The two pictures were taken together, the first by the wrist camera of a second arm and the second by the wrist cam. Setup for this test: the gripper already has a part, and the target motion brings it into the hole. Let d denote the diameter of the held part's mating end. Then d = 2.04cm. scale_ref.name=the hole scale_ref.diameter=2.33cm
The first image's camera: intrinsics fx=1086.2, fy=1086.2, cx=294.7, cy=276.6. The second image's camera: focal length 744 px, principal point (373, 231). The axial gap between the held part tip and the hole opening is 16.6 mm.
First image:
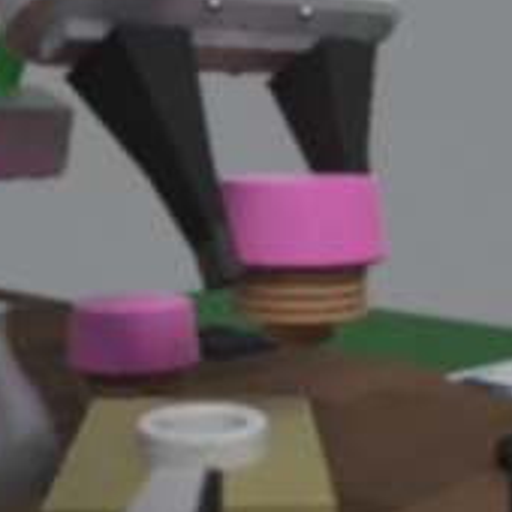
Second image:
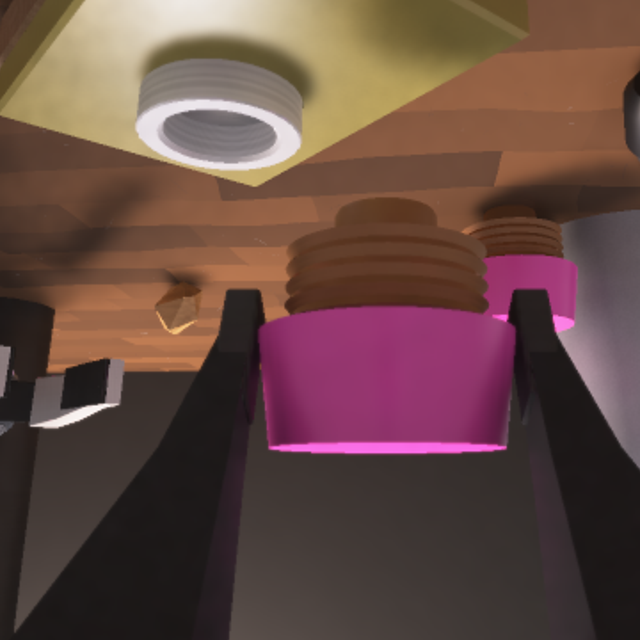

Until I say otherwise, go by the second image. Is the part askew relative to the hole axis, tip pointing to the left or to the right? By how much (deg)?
0°
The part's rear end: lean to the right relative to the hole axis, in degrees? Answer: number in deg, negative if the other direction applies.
0
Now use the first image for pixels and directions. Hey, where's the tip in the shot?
(298, 338)
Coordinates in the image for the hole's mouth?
(202, 419)
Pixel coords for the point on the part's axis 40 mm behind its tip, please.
(298, 196)
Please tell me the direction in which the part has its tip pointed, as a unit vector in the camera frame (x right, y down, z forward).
[0.00, 0.99, 0.15]
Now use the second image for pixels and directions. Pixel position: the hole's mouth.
(220, 138)
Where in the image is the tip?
(386, 214)
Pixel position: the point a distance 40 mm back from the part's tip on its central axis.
(387, 421)
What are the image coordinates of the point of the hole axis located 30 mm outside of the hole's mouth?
(209, 279)
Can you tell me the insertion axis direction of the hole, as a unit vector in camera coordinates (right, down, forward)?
[0.00, -0.95, 0.32]
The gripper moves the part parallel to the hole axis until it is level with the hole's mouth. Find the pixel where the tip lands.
(385, 139)
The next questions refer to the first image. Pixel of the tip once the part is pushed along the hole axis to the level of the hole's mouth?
(298, 396)
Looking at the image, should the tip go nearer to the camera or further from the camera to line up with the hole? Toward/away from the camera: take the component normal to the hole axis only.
nearer
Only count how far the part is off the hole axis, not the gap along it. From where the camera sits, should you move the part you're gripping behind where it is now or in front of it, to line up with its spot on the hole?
In front
